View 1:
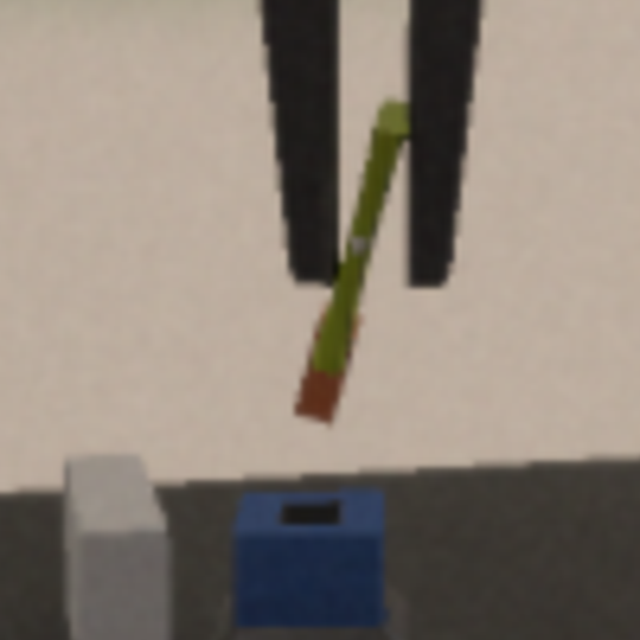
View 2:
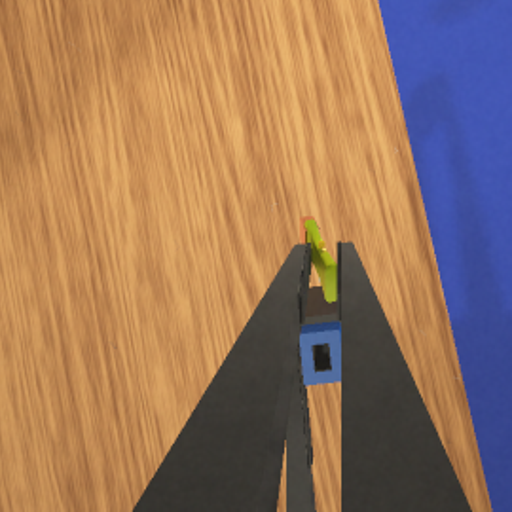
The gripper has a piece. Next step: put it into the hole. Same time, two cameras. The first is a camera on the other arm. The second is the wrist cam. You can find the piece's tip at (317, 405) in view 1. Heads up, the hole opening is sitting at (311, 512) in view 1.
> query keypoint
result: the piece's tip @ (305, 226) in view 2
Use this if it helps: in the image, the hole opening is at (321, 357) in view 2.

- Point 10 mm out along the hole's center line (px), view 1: (310, 377)
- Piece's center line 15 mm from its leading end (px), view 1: (357, 257)
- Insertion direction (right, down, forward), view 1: [0.01, 1.00, 0.02]
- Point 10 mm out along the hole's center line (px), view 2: (319, 374)
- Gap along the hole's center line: 1.4 mm
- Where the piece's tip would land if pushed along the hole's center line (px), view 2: (306, 225)
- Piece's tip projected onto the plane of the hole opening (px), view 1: (317, 420)

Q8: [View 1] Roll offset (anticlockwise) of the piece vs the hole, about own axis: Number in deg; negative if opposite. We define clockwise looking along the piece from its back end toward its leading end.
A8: -5

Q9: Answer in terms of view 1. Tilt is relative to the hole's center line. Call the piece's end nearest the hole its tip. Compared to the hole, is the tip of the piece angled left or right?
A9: Left.

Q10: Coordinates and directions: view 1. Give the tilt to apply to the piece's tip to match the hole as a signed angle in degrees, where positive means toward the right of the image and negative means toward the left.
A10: +14°

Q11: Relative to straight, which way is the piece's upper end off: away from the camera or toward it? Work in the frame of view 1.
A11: Its upper end is off toward the camera.

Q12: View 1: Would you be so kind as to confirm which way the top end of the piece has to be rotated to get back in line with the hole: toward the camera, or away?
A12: Away

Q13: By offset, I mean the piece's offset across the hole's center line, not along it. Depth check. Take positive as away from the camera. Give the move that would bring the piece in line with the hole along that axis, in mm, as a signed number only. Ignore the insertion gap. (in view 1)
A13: -34.6

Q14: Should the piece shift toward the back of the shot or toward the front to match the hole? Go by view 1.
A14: Toward the front

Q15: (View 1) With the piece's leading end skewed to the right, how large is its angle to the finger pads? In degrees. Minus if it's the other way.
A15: -14

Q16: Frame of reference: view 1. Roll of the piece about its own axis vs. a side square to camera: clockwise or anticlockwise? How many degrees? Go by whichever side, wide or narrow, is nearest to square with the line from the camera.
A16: Unclear from this view: somewhere between 7 degrees clockwise and 38 degrees anticlockwise. A closer look or another angle would help.

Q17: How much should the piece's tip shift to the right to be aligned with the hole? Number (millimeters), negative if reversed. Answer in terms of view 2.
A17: 11.5
